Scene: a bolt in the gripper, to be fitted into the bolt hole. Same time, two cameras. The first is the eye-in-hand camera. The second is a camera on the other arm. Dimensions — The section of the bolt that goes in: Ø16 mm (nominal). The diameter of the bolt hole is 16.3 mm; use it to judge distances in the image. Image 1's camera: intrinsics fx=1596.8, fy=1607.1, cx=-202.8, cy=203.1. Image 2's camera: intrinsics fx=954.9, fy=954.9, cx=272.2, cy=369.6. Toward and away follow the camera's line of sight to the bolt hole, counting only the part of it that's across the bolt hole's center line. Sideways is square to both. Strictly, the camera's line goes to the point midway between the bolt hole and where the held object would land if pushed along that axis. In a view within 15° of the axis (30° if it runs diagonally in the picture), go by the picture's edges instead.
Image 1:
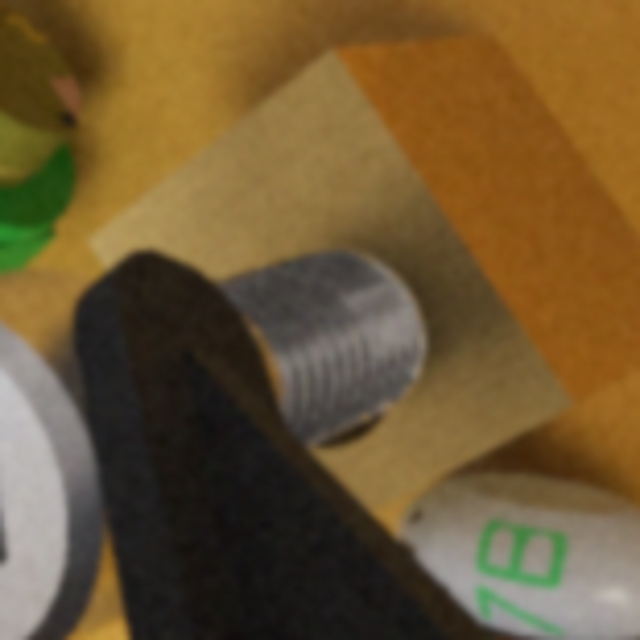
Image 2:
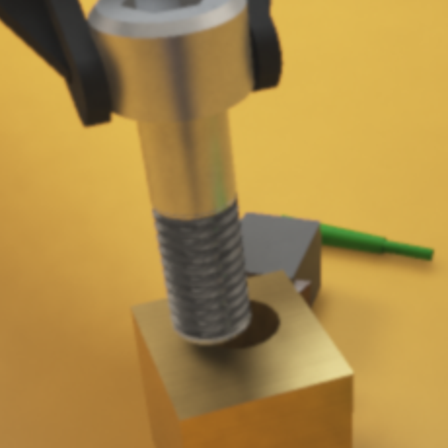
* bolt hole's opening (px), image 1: [312, 363]
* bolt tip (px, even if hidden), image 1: [342, 332]
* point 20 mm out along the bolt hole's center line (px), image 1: [202, 405]
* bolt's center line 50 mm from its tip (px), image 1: [33, 451]
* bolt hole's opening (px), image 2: [239, 323]
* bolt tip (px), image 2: [211, 321]
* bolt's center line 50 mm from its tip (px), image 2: [176, 75]
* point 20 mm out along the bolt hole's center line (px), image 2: [233, 237]
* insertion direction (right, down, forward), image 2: [0.04, 0.77, 0.64]
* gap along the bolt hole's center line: 3 mm
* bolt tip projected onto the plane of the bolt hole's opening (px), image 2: [212, 331]
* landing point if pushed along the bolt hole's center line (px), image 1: [356, 327]
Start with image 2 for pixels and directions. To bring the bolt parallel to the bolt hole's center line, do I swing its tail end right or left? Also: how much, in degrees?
right, 2°
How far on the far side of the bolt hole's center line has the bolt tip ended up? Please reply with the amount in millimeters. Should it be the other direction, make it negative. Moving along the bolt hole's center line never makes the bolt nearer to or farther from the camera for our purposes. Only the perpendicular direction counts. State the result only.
-2
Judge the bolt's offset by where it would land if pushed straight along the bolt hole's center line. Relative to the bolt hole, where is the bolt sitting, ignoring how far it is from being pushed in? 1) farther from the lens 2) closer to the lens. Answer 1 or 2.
2
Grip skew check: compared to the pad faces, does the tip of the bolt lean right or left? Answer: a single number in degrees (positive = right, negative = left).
+2
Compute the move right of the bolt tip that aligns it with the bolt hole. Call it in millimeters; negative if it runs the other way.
+5
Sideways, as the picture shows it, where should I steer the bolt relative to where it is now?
Further right
